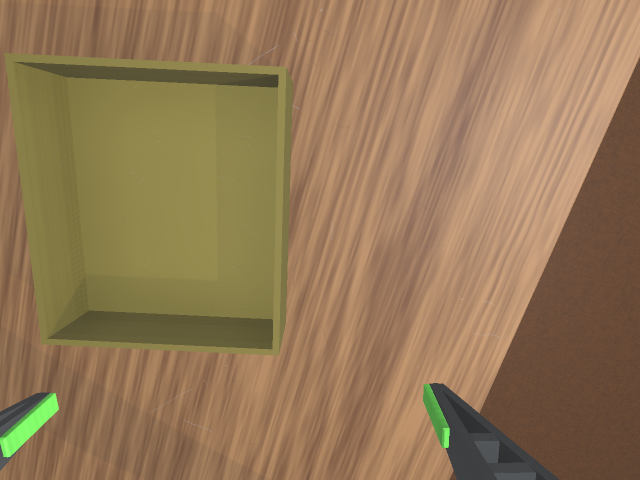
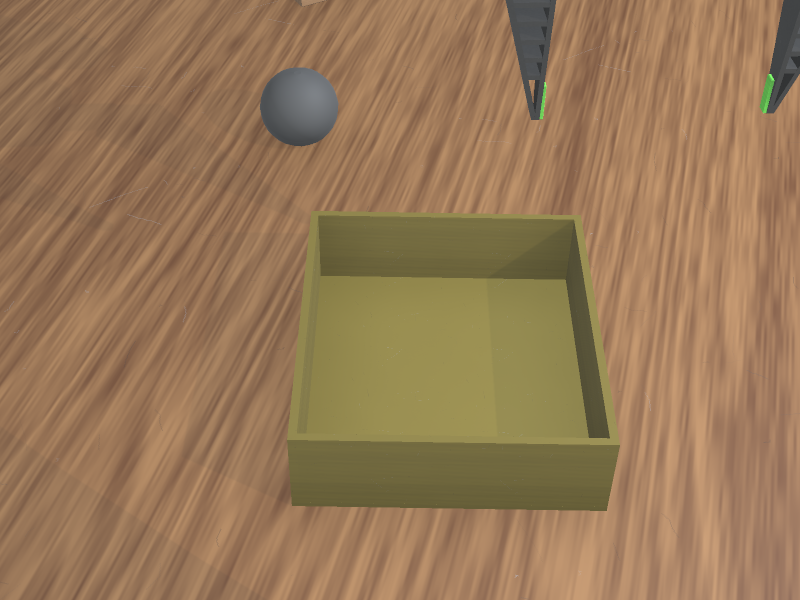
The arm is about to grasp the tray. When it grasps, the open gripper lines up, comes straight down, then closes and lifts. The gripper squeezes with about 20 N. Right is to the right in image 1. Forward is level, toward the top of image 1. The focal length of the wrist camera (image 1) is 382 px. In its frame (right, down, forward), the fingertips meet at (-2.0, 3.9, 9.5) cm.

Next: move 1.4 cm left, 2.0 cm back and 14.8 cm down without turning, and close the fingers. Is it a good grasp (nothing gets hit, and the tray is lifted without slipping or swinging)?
Yes

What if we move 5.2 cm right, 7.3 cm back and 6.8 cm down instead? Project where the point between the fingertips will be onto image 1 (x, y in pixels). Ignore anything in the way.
(389, 444)

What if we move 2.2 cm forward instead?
(236, 315)

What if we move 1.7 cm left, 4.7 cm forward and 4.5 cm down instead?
(210, 189)

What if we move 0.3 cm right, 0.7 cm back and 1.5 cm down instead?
(263, 383)

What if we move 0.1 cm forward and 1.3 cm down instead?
(248, 364)
